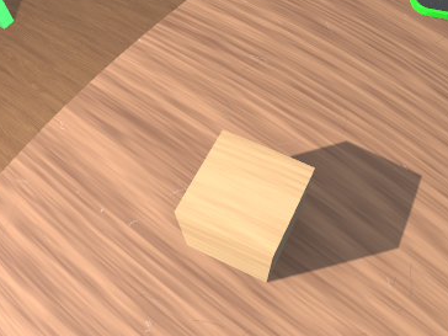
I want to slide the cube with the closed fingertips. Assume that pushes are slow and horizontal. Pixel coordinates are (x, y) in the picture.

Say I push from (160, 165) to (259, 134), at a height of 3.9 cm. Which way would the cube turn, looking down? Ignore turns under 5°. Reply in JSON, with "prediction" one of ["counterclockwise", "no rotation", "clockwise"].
{"prediction": "clockwise"}
